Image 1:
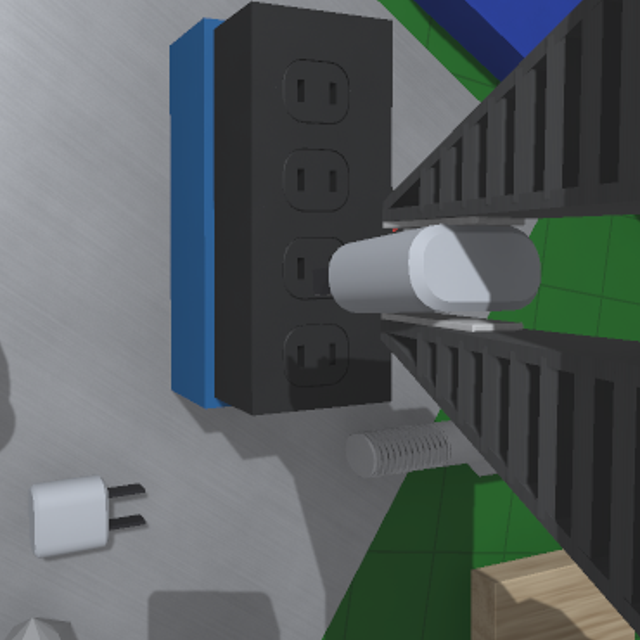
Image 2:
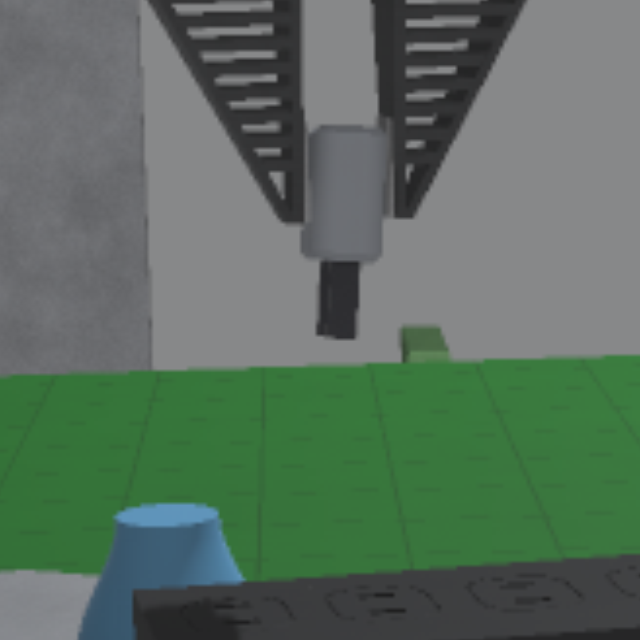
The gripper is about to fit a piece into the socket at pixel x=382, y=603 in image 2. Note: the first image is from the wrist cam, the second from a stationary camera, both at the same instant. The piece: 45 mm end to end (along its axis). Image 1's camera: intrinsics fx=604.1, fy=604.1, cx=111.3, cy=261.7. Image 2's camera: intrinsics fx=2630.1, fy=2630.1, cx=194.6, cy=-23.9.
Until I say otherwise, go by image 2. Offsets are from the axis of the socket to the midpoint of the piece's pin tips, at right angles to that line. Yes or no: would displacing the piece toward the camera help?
Yes
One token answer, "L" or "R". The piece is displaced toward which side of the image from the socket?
L
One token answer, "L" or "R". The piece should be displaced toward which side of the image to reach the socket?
R
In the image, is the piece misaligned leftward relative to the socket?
Yes
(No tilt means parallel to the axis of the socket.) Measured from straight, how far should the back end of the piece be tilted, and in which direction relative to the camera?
8°, toward the camera
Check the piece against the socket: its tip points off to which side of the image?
Left
